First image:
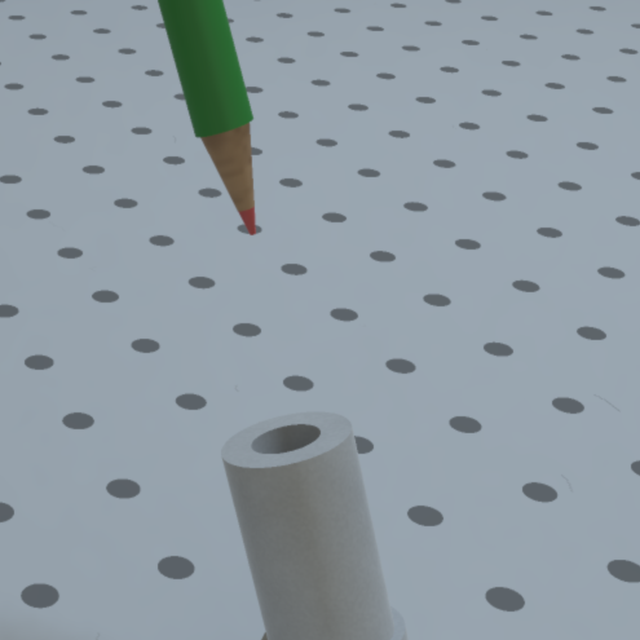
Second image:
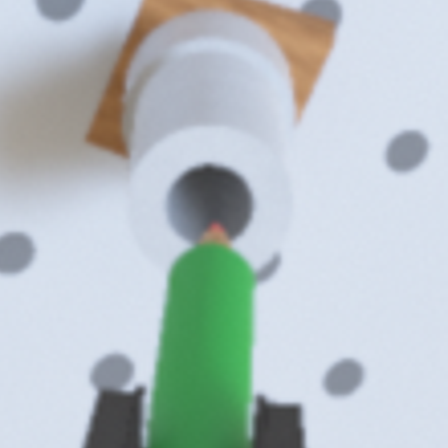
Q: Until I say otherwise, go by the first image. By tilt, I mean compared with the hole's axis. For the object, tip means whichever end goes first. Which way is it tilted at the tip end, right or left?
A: right
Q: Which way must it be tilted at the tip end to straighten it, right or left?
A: left
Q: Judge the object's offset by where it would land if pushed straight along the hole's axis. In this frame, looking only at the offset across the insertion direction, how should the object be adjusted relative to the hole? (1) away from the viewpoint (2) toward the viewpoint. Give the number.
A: 2
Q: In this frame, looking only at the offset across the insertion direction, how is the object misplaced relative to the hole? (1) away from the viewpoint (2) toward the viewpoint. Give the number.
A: 1
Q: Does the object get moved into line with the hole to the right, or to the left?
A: left
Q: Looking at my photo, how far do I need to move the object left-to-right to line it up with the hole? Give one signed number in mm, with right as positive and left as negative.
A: -3 mm
